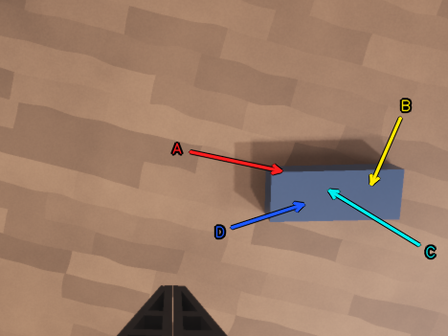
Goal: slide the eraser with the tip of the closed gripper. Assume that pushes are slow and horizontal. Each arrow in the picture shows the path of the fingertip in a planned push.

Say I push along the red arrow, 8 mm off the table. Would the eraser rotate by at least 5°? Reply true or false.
false
